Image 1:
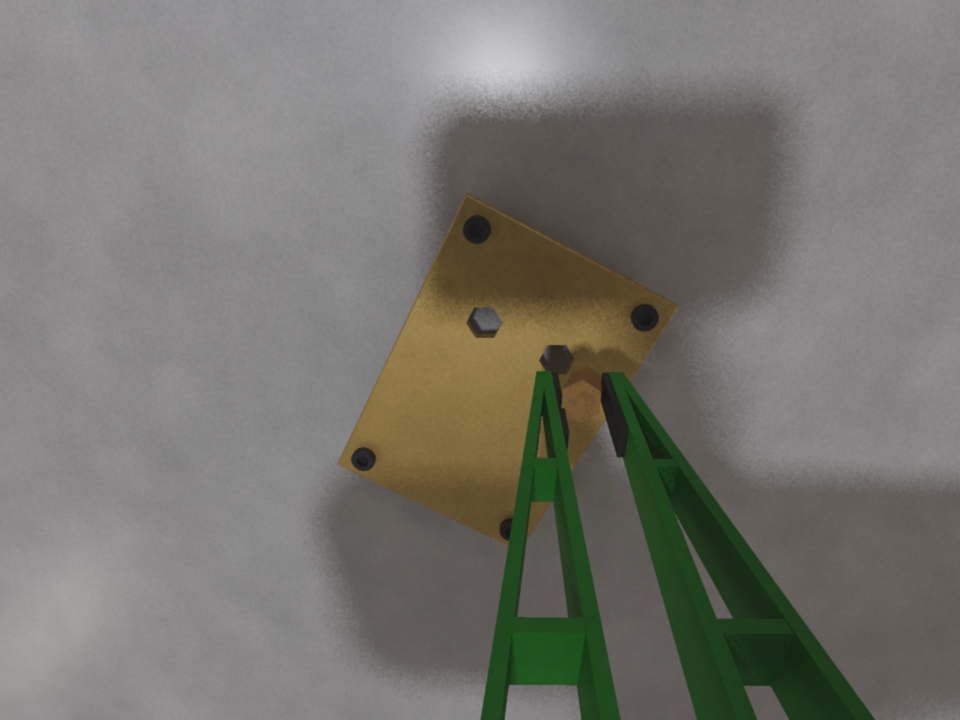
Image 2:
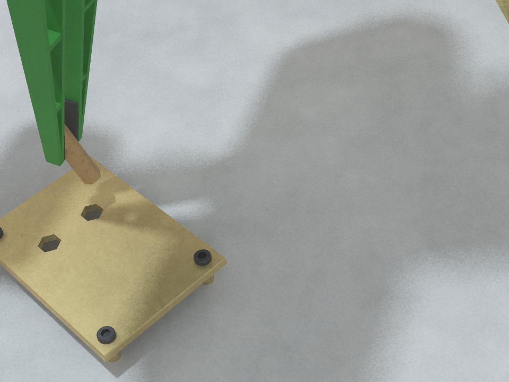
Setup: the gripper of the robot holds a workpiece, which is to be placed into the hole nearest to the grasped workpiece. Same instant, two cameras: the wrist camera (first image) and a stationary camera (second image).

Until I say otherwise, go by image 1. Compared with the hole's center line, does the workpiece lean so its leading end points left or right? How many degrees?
Right, 3.6°
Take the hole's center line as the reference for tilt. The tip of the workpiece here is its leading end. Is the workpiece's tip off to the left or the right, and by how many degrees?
The right, 3.6°
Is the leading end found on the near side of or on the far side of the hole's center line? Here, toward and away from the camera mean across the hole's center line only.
Far side
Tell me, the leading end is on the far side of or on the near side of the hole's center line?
Far side
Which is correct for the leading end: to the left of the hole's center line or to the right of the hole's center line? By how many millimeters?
Right, 5 mm
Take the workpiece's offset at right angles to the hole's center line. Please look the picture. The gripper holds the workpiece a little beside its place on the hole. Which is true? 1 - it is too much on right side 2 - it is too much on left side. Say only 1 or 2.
1
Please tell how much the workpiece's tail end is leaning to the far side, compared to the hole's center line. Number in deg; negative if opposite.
-16.1
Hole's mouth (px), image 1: [557, 359]
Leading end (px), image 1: [585, 382]
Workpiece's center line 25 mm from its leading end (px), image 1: [581, 398]
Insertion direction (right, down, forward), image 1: [0.07, -0.34, 0.94]
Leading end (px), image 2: [92, 177]
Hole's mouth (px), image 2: [91, 212]
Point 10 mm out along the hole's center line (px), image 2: [85, 193]
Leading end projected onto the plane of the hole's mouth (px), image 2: [99, 201]
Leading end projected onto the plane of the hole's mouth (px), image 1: [581, 362]
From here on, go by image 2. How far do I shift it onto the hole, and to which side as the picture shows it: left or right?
4 mm to the left
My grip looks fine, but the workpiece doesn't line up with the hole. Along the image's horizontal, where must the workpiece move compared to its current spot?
To the left of it.
